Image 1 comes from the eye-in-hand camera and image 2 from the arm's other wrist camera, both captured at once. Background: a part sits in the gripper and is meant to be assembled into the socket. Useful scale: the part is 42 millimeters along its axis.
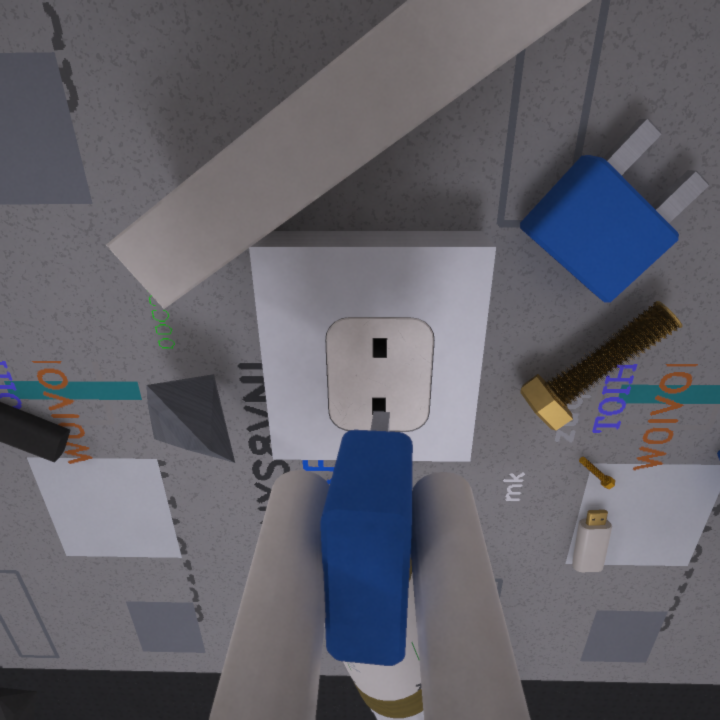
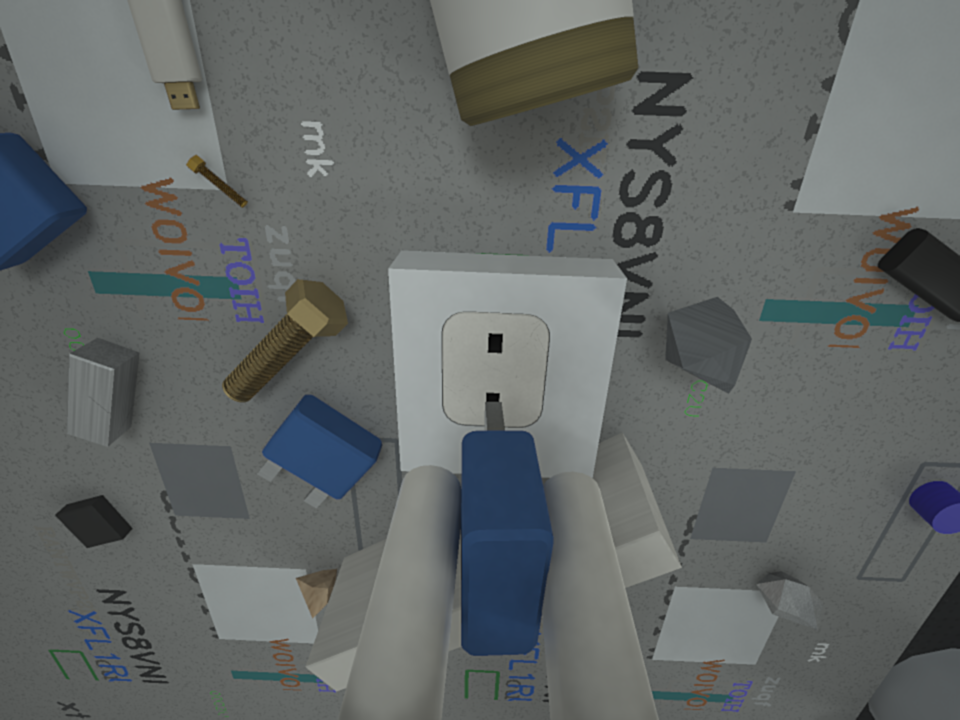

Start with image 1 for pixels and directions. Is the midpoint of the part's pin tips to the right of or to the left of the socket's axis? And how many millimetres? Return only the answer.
0 mm

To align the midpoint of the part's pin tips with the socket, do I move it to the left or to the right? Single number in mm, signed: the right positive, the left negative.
0

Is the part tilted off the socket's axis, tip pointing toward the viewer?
No

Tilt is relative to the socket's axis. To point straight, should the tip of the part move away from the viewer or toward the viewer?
toward

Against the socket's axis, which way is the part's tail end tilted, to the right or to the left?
Left

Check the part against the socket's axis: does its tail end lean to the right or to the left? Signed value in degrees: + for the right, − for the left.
-4
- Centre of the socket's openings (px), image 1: (379, 378)
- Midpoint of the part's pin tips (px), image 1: (381, 458)
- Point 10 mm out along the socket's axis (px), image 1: (379, 393)
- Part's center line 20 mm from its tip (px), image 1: (374, 512)
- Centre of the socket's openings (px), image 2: (493, 373)
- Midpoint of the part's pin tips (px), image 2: (491, 445)
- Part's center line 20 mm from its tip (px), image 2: (496, 506)
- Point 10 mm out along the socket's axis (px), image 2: (493, 388)
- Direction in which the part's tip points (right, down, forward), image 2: [-0.05, -0.52, 0.86]
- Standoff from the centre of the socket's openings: 40 mm
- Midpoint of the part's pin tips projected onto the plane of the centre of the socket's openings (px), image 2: (493, 370)
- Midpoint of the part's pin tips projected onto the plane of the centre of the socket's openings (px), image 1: (379, 381)

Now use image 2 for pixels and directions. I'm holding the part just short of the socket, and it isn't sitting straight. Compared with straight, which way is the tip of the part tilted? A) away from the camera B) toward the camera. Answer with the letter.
B
